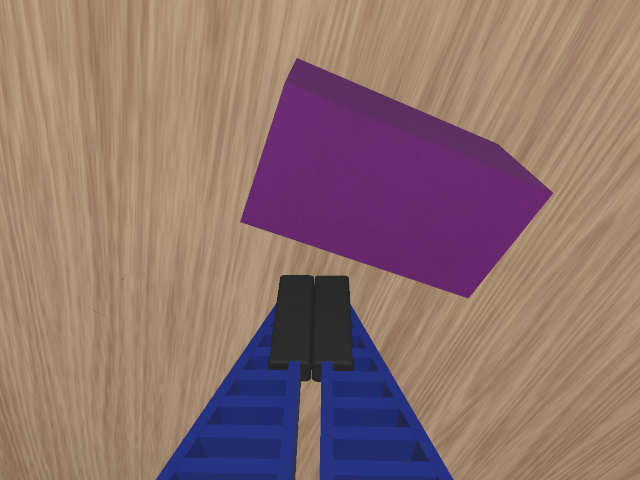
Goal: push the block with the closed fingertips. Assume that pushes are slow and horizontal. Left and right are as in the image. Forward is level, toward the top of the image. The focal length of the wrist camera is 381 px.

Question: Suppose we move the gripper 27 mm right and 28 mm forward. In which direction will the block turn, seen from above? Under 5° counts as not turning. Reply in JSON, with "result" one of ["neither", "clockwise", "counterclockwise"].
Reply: {"result": "counterclockwise"}

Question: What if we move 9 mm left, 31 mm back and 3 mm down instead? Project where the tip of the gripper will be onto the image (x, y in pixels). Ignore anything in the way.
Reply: (289, 347)

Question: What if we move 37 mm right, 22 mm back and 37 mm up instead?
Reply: (455, 449)
